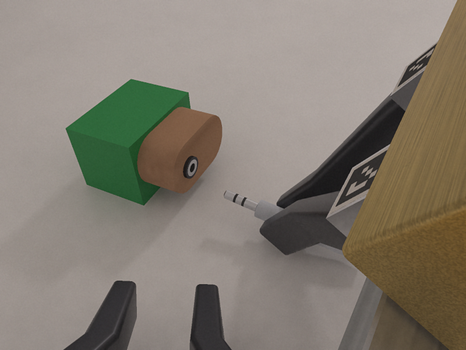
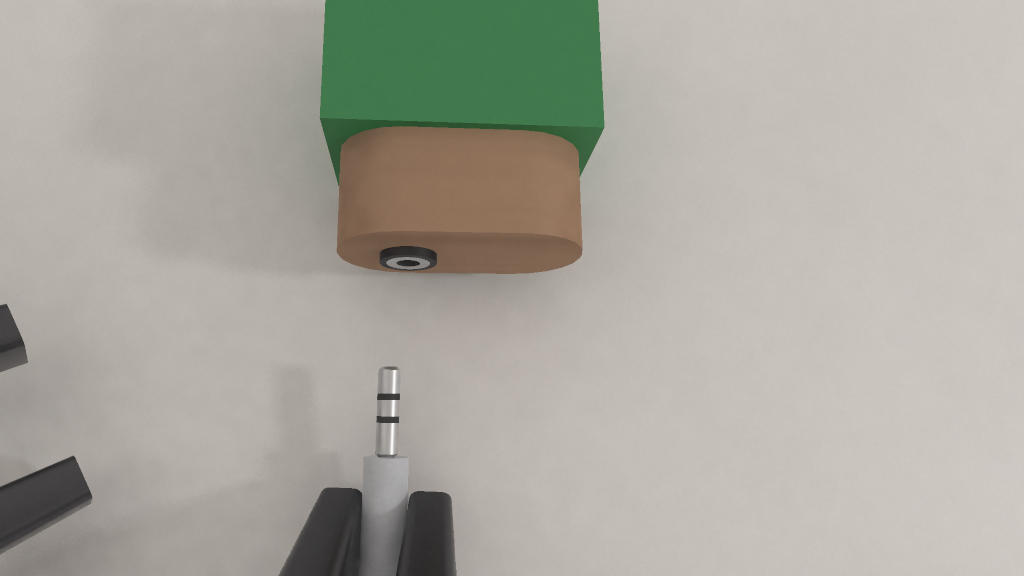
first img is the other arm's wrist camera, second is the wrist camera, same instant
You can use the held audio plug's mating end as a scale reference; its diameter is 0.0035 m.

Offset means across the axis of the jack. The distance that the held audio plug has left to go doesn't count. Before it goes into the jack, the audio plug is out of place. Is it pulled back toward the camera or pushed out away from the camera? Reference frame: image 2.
Pushed out
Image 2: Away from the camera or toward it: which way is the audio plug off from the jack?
away
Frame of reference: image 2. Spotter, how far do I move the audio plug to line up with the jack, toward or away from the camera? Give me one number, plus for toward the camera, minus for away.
+5.4 mm
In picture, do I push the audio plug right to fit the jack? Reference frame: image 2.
Yes
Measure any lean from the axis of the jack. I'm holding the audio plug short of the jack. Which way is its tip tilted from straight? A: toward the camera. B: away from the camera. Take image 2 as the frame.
A
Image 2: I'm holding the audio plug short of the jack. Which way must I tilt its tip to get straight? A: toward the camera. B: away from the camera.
B
